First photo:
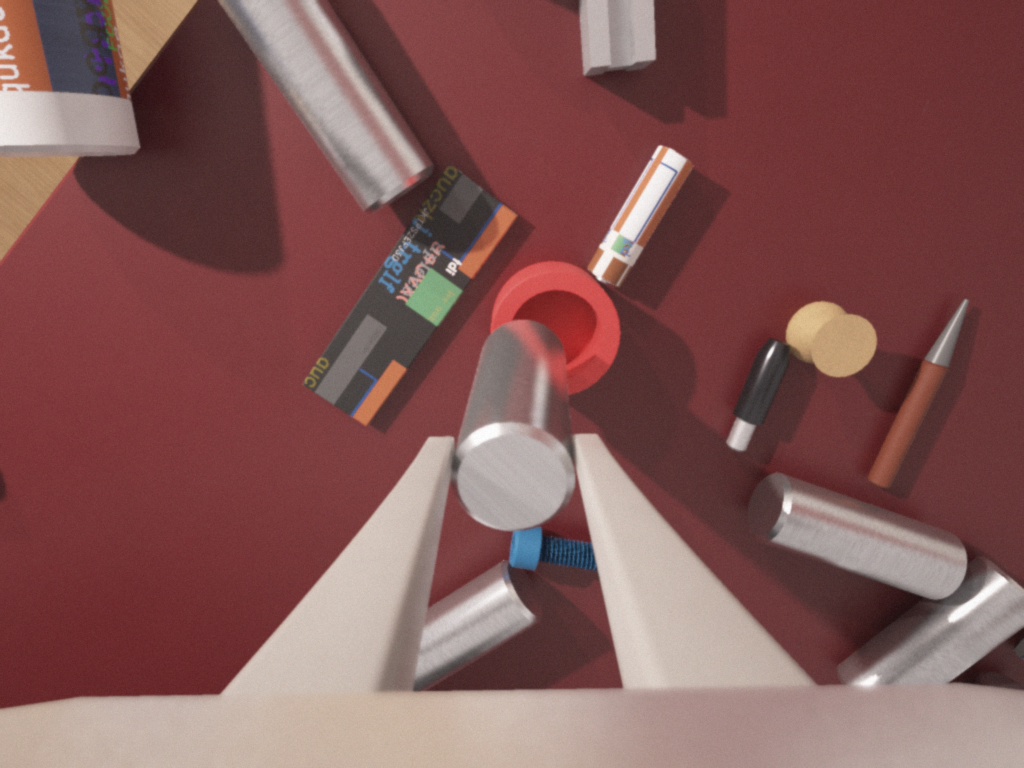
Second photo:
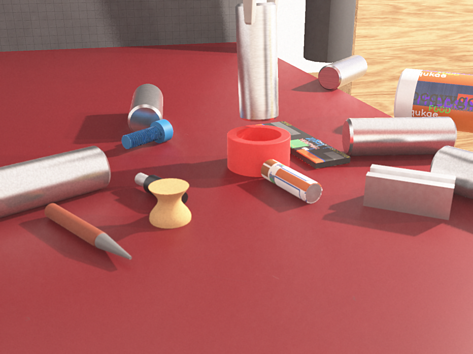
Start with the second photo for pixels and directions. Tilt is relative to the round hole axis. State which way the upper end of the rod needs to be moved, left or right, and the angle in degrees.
Right, 3 degrees
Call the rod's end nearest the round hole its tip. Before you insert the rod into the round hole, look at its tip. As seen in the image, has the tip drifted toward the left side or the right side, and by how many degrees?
The right side, 3 degrees
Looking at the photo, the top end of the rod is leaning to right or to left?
left
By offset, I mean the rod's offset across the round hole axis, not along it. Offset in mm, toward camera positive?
-13.2 mm
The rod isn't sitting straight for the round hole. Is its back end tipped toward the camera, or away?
Away
